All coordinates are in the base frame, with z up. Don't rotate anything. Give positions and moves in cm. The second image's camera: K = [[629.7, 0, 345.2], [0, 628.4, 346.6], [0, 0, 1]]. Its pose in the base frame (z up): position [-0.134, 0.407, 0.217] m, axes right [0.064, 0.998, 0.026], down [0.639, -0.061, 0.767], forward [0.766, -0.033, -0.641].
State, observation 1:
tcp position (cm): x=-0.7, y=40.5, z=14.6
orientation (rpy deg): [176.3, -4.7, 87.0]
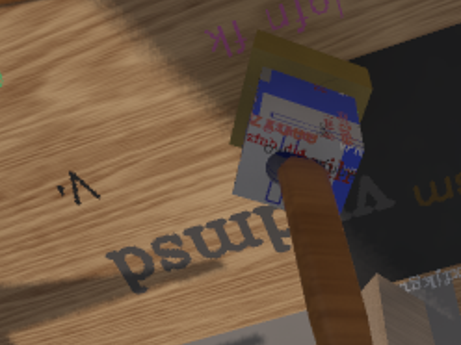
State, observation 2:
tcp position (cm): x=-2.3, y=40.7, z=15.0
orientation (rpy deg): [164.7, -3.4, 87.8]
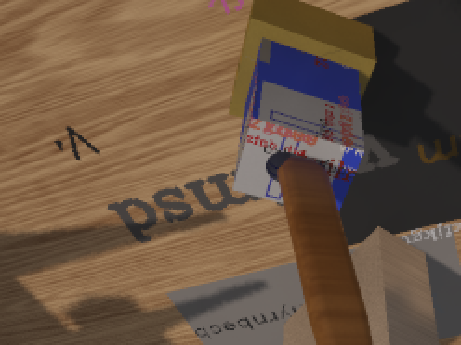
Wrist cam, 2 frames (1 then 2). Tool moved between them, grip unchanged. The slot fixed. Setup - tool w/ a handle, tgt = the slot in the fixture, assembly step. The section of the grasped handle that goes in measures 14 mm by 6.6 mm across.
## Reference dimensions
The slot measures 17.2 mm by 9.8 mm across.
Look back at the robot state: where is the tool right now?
x=-2.3, y=40.7, z=15.0
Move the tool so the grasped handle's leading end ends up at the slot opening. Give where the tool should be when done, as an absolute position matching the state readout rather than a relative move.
x=-2.0, y=40.6, z=14.9
